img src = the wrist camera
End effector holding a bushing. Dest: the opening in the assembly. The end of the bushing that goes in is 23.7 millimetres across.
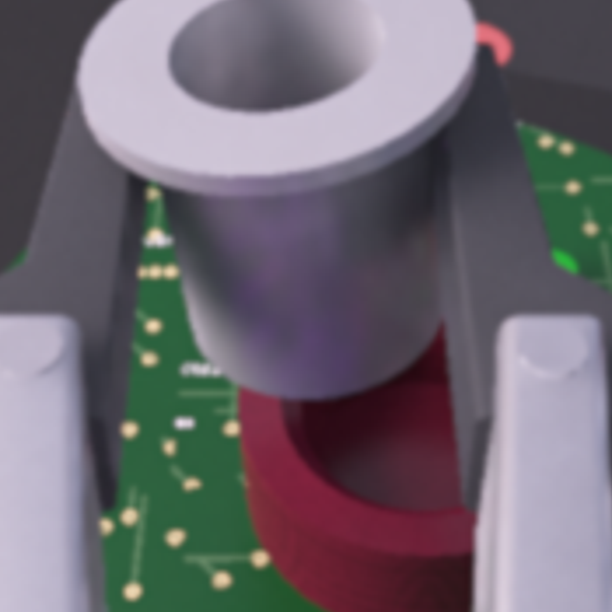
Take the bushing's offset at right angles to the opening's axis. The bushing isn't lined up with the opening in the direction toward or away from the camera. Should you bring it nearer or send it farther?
Farther
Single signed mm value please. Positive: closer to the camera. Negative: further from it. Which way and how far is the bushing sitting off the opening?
3
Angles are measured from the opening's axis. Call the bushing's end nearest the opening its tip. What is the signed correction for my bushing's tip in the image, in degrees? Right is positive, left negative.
-5°
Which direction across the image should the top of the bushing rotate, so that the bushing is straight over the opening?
Right
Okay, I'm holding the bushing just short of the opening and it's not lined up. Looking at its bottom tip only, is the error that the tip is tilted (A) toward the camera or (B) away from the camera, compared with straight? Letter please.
A
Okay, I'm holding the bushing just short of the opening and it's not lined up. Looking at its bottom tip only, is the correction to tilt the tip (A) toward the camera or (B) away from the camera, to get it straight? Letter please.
B
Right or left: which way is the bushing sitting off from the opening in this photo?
left
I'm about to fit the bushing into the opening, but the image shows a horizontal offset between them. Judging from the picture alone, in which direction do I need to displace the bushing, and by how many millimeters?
Right, 10 mm.
